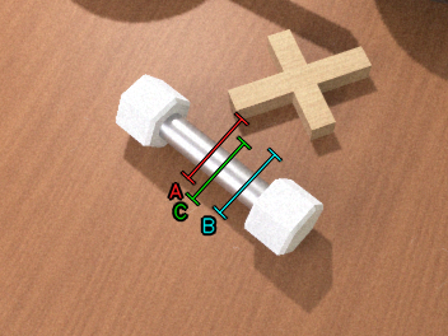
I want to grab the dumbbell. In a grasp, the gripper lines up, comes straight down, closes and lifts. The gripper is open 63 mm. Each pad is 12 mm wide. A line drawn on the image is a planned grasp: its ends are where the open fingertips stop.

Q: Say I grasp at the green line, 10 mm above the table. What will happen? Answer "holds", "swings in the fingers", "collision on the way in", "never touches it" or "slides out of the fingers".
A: holds
